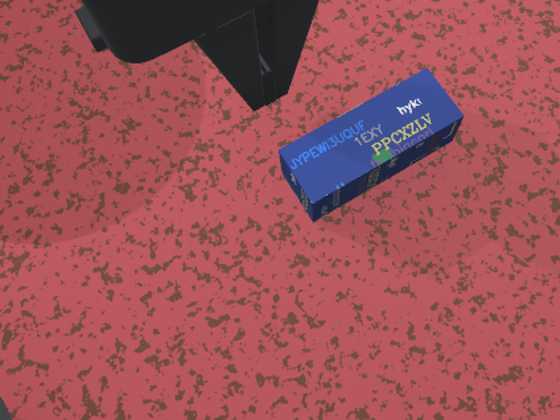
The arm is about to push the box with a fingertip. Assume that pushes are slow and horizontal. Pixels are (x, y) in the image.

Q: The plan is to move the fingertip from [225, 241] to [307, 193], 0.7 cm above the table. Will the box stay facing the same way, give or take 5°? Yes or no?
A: Yes
